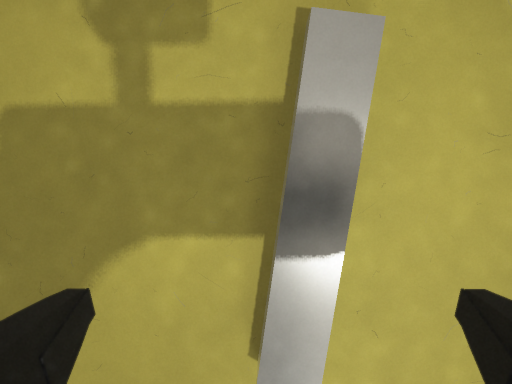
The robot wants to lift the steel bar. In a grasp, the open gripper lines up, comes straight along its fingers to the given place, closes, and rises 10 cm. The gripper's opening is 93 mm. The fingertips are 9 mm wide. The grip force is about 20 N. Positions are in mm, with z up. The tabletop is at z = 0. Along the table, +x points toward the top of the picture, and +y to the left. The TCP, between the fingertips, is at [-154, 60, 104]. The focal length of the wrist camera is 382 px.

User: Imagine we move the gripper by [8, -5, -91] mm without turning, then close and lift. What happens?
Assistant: It's held firmly, and lifts cleanly.
